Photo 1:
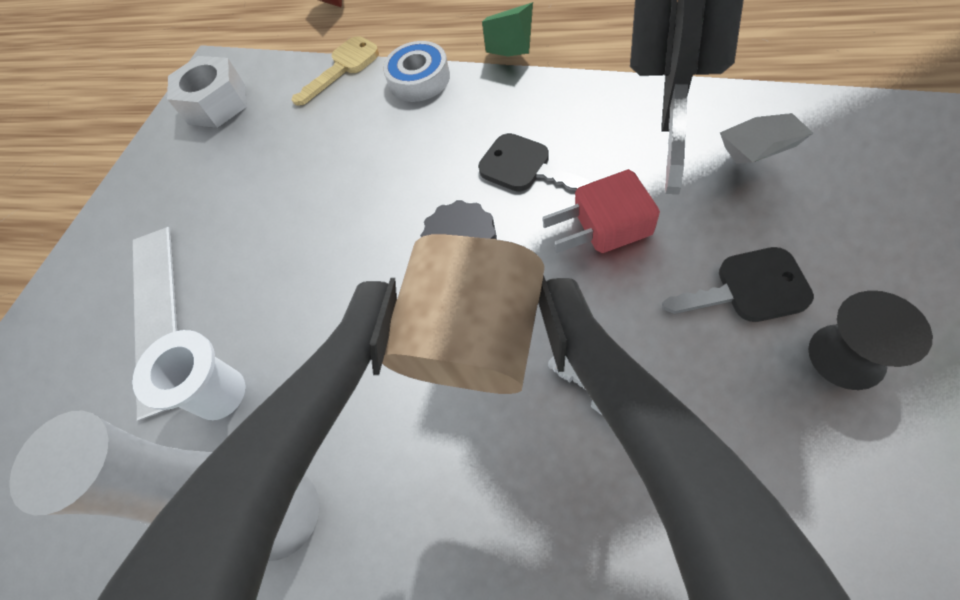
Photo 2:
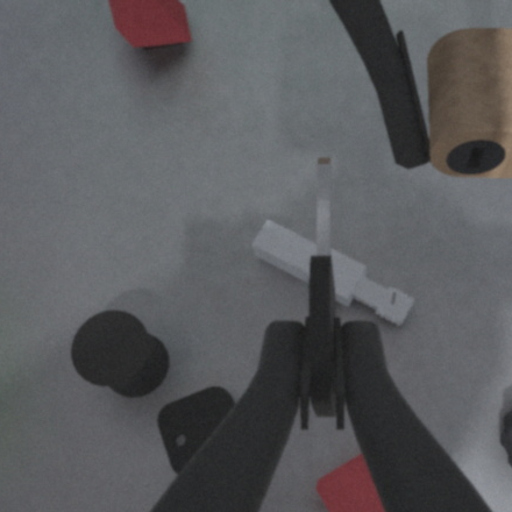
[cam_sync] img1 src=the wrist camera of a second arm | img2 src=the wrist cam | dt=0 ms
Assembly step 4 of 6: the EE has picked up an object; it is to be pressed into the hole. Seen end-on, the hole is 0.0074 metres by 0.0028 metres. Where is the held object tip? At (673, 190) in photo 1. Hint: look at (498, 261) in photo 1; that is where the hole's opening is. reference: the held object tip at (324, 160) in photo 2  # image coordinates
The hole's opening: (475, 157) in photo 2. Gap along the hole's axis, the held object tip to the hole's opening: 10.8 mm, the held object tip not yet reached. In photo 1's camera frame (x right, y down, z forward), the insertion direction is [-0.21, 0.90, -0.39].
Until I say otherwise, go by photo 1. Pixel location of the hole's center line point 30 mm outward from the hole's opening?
(523, 152)
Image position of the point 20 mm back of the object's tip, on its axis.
(677, 111)
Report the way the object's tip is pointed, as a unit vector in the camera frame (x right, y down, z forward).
[-0.20, 0.88, -0.43]
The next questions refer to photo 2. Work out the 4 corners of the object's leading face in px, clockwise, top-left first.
(318, 157), (330, 157), (331, 163), (318, 163)
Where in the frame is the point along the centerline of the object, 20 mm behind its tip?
(324, 254)
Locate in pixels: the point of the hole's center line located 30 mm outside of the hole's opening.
(483, 281)
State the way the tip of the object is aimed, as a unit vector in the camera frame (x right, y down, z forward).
[0.00, -0.97, 0.26]
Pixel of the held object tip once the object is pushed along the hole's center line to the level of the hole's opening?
(325, 114)
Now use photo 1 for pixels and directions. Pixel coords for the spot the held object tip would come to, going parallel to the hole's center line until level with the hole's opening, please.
(669, 240)
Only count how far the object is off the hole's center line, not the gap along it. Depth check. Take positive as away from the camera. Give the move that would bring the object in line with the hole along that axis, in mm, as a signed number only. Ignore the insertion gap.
+17.4
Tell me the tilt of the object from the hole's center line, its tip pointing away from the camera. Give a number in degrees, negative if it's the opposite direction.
-2
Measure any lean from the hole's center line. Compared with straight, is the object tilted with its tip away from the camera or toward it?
It's tilted with its tip toward the camera.
